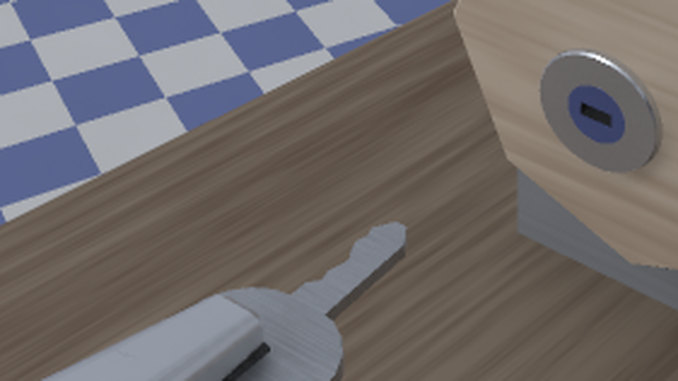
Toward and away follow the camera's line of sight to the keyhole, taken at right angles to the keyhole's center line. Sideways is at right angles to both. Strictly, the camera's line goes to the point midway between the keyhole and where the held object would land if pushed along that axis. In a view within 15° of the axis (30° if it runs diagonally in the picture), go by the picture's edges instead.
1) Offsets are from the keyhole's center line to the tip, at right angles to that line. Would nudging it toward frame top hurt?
Yes

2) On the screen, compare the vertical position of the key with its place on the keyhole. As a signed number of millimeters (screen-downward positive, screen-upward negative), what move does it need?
+7 mm
